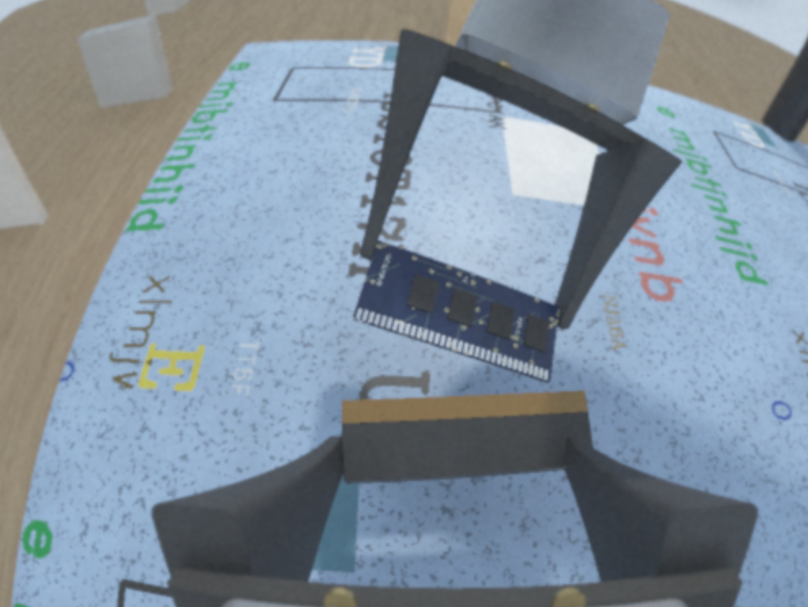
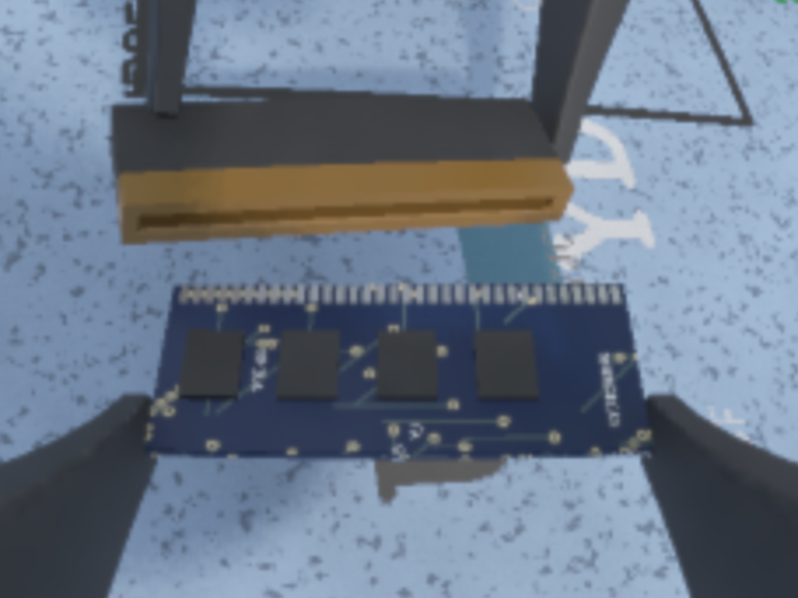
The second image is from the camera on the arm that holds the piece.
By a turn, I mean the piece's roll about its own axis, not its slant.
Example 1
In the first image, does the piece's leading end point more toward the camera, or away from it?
toward
